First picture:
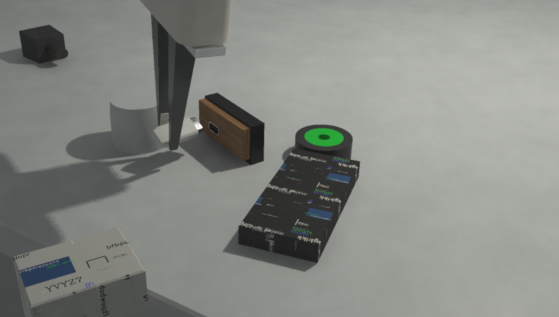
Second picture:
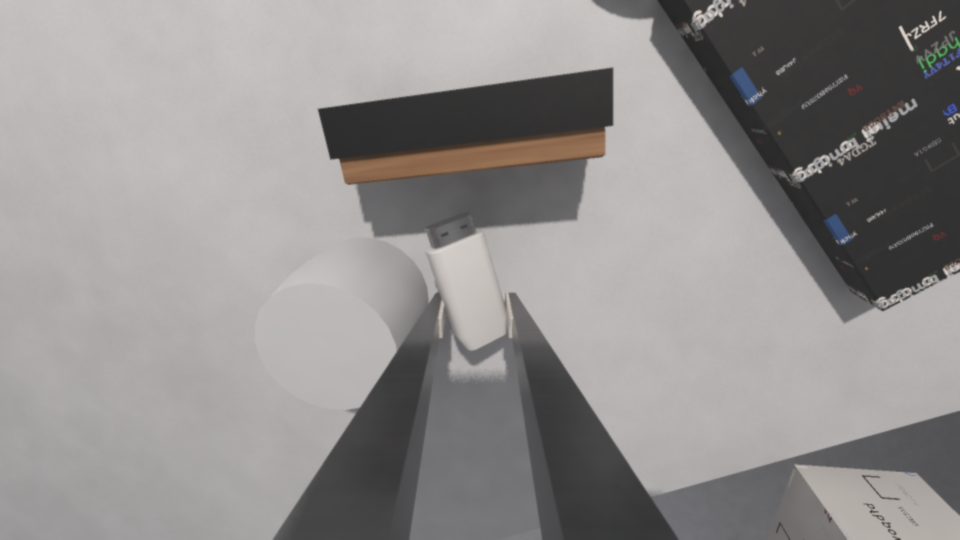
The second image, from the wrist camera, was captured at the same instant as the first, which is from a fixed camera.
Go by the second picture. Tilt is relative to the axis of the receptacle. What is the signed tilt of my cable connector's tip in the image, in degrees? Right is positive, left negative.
-9°

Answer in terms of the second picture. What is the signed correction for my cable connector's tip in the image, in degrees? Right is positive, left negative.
9°

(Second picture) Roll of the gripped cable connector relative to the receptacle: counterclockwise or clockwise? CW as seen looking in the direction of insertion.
clockwise

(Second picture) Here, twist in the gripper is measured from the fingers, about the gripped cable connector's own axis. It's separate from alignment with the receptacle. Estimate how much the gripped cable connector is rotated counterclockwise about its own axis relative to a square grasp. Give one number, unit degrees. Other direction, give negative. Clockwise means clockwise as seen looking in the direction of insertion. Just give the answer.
-26

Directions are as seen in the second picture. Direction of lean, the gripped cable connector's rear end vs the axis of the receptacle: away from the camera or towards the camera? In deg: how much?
towards, 3°

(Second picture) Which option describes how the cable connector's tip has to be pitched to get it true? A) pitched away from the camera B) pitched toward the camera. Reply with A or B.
B

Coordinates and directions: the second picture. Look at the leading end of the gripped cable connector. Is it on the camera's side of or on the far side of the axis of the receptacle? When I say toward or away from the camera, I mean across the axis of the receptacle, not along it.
camera's side

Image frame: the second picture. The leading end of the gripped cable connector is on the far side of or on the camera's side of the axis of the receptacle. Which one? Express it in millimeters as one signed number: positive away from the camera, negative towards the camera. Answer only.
-7.2
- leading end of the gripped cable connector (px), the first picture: (197, 124)
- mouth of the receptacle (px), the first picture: (213, 128)
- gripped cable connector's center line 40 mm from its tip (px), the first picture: (157, 138)
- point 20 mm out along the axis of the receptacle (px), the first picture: (192, 134)
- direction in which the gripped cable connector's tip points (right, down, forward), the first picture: [0.70, -0.31, 0.64]
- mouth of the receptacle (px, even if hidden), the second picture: (446, 165)
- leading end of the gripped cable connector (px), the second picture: (447, 220)
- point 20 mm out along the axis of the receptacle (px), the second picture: (455, 229)
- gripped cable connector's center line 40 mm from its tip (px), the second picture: (484, 335)
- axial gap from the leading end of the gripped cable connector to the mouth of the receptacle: 14.7 mm
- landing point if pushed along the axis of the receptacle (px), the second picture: (440, 170)
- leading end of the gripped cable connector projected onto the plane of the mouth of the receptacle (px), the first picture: (213, 120)

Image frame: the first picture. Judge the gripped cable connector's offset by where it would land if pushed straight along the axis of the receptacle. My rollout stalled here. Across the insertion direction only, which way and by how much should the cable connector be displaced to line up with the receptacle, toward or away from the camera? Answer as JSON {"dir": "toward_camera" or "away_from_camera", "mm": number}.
{"dir": "away_from_camera", "mm": 3.3}

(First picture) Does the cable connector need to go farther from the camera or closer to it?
Farther from the camera, by 3.3 mm.

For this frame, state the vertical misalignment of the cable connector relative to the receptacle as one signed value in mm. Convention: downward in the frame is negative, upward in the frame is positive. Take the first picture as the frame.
+6.7 mm

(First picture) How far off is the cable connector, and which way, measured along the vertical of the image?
6.7 mm toward the top
